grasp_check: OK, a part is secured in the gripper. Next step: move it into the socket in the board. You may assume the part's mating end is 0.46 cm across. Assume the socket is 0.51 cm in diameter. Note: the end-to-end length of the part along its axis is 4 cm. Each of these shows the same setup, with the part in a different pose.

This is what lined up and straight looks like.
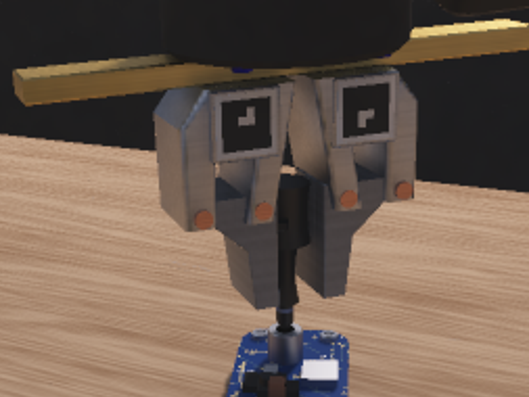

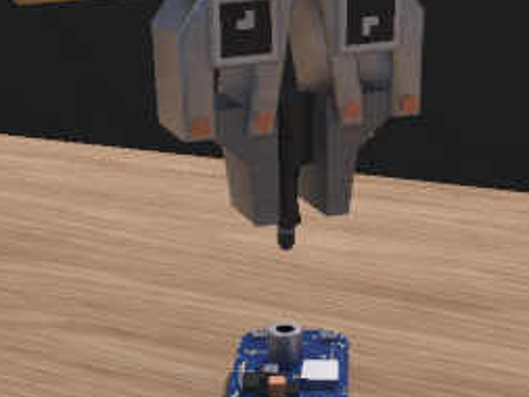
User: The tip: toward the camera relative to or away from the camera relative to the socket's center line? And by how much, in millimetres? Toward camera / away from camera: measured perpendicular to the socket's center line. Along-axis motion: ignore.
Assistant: Away, 1.5 mm

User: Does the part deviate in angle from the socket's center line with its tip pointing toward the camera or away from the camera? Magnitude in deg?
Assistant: Away, 2.6 degrees

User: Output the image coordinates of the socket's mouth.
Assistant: (285, 328)

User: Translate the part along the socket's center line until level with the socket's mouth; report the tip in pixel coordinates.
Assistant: (286, 326)

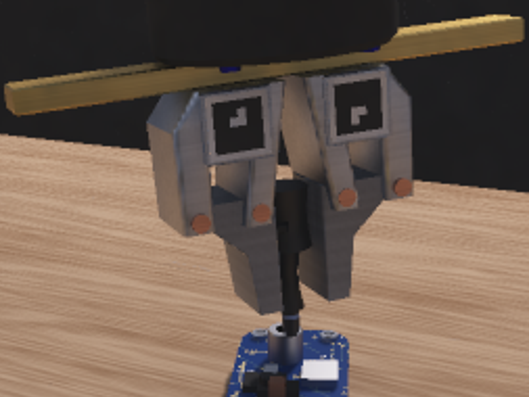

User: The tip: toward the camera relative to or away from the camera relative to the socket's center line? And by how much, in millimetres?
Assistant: Toward, 3.9 mm

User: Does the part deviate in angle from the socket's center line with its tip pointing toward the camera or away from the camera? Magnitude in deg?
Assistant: Toward, 3.3 degrees

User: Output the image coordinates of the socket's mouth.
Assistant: (285, 328)

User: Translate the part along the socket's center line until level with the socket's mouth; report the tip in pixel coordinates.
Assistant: (292, 335)

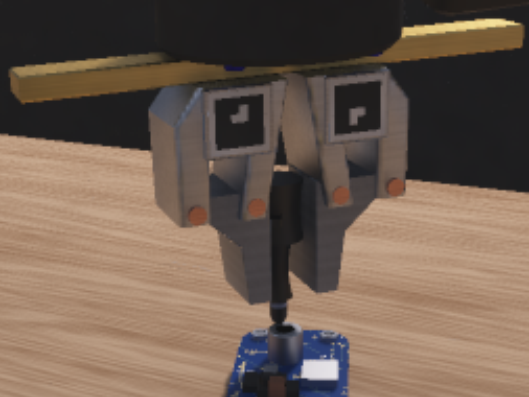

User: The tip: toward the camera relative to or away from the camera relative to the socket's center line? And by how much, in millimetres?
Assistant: Away, 3.7 mm

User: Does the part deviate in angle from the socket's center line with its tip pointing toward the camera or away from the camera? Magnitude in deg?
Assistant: 0.0 degrees

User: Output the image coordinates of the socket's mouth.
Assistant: (285, 328)

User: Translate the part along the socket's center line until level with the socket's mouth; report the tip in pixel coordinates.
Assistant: (278, 323)

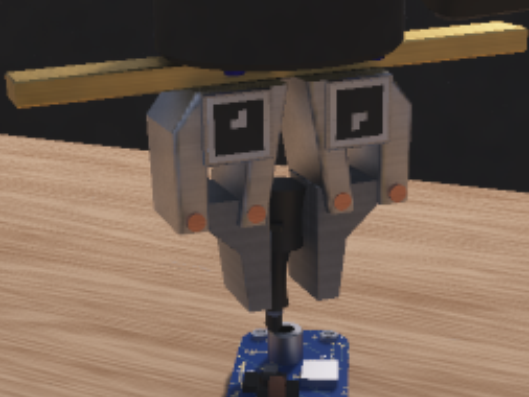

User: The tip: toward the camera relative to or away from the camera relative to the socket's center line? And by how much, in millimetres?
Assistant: Toward, 1.1 mm

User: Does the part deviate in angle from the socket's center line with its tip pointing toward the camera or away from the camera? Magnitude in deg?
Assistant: Toward, 1.4 degrees

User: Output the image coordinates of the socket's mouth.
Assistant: (285, 328)

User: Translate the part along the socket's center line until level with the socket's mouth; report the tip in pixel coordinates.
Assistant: (273, 330)
